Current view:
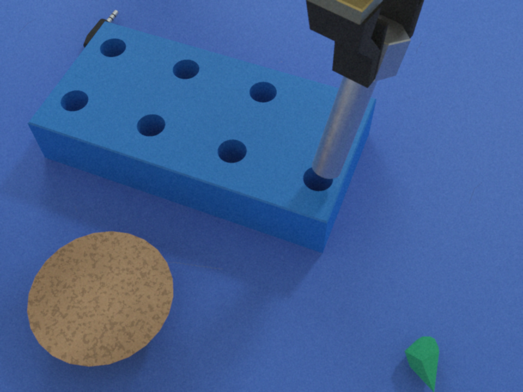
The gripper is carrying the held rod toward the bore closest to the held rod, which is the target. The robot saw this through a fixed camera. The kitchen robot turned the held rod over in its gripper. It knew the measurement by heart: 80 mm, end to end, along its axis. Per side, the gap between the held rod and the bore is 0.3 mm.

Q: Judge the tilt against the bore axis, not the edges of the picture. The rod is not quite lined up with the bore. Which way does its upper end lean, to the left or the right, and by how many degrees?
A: To the right, 11°

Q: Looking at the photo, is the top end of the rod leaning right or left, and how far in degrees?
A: Right, 11°

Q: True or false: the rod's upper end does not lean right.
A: false

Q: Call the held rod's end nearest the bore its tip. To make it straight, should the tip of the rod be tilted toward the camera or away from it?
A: The tip should be tilted 17° away from the camera.

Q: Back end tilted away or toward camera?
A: away

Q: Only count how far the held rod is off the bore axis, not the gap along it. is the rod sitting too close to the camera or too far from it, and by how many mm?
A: too close to the camera, 2 mm

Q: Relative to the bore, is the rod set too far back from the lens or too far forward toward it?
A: Too far forward toward the lens, 2 mm.

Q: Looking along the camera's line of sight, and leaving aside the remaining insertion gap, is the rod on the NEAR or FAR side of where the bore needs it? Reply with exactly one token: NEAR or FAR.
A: NEAR

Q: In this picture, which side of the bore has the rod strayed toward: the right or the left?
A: It has strayed toward the right.

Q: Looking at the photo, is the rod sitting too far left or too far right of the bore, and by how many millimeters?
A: Too far right, 3 mm
